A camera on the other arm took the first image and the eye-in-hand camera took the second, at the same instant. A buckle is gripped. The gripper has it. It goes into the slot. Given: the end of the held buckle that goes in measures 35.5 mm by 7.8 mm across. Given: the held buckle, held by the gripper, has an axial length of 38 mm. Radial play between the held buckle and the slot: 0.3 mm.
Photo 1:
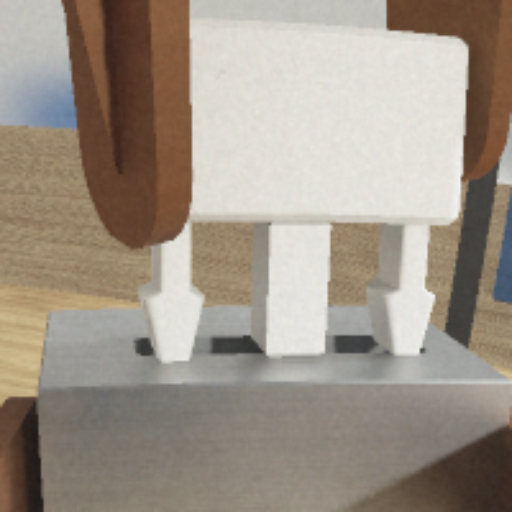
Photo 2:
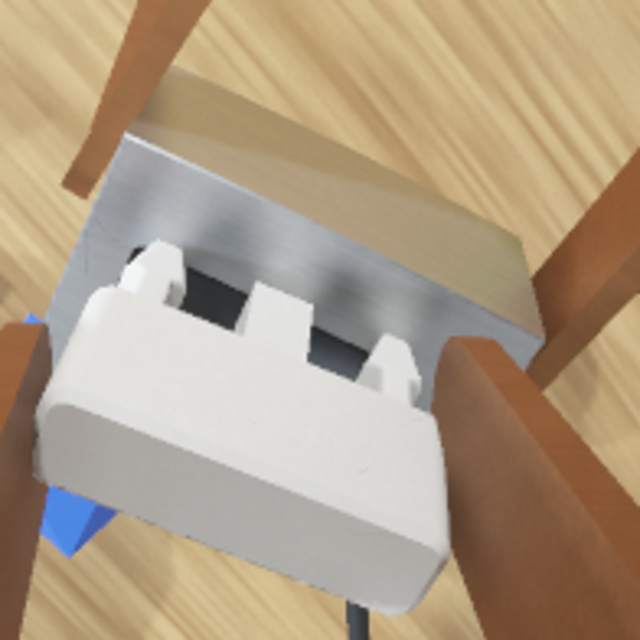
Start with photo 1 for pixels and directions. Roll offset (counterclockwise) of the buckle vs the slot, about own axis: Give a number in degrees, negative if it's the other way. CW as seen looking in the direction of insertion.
+3
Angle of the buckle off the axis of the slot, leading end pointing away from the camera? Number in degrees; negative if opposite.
0
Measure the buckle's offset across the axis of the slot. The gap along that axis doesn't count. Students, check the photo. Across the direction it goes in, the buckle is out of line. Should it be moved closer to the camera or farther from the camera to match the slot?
Farther
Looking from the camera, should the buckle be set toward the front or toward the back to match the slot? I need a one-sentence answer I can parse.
It should be set toward the back.
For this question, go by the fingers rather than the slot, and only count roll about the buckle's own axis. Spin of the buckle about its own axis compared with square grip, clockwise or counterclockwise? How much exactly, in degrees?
clockwise, 19 degrees
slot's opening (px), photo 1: (281, 344)
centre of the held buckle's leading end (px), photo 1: (286, 348)
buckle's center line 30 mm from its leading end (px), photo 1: (295, 98)
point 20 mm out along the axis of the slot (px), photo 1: (286, 182)
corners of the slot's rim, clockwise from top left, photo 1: (132, 338), (408, 335), (430, 353), (136, 356)
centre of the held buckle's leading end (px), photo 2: (272, 319)
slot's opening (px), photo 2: (262, 336)
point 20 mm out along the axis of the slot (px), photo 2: (245, 426)
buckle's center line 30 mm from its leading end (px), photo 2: (245, 460)
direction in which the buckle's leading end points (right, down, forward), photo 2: [0.15, -0.59, 0.80]
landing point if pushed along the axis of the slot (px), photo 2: (272, 318)
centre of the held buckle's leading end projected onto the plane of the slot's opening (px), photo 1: (286, 349)
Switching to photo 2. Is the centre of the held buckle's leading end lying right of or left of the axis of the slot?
right
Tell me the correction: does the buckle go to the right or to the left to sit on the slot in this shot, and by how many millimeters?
To the left, 1 millimeter
